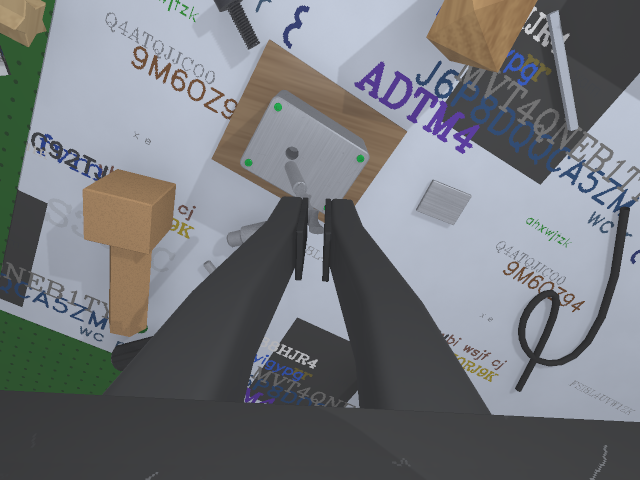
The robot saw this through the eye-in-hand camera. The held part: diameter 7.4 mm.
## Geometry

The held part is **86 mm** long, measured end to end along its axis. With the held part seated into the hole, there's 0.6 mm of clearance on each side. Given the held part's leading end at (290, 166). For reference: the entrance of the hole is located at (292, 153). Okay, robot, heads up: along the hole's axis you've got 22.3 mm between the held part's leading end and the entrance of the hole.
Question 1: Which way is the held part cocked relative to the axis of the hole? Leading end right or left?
Left
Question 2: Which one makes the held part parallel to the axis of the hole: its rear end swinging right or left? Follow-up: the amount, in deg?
Left, 11.8°
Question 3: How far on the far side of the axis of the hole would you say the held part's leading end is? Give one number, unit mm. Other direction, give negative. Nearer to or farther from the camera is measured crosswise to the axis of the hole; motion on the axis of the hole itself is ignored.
1.9
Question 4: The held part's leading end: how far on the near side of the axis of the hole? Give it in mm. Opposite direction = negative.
-1.9
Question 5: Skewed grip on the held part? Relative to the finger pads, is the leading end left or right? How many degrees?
Left, 12.6°
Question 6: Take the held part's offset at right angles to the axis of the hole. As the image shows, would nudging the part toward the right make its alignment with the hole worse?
Yes
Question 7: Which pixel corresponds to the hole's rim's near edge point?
(294, 147)
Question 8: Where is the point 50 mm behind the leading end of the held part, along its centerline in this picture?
(303, 197)
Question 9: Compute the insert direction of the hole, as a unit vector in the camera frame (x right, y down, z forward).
[0.02, -0.46, 0.89]
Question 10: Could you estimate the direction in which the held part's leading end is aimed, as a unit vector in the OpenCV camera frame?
[-0.19, -0.46, 0.86]
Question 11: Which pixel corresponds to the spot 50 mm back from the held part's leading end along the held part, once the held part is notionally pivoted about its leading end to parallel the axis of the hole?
(281, 196)
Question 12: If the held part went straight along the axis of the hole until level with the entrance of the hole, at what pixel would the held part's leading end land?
(293, 156)
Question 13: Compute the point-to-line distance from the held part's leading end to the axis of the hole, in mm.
2.5 mm
